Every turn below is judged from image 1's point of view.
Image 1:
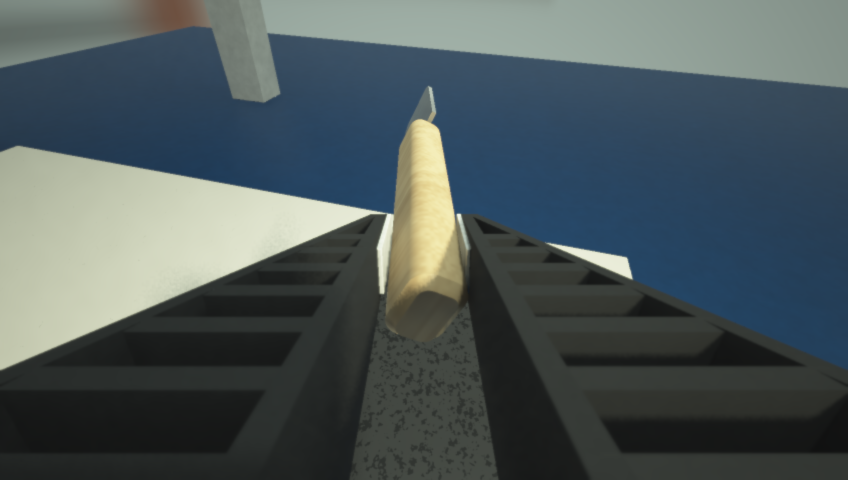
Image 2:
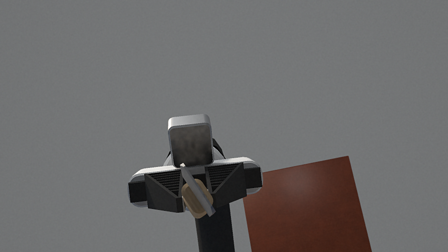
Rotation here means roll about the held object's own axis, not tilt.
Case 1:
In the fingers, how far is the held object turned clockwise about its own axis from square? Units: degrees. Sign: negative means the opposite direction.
+27.6
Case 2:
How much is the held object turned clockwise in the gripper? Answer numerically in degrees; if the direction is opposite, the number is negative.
+27.6
